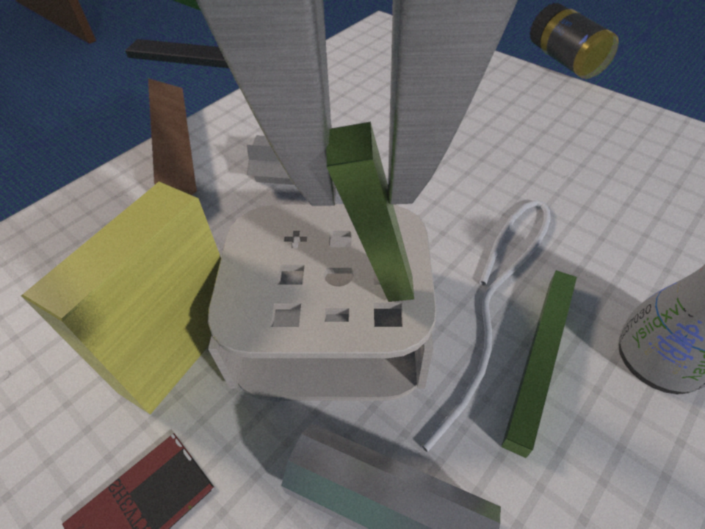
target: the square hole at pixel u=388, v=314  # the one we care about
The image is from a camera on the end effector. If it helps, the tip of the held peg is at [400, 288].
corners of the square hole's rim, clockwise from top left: [373, 302], [401, 302], [403, 327], [374, 327]
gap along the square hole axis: 3.1 mm

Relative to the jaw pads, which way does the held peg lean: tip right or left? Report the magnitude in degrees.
right, 11°
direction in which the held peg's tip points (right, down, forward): [0.21, 0.39, 0.90]

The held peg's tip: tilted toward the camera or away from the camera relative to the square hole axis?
away

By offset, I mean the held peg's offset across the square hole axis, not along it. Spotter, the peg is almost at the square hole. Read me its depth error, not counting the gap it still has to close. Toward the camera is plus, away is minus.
-9.4 mm

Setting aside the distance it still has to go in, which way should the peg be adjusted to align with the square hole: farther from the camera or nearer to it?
Nearer

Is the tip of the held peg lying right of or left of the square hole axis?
right
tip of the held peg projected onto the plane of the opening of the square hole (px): [400, 293]
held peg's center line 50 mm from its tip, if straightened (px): [409, 182]
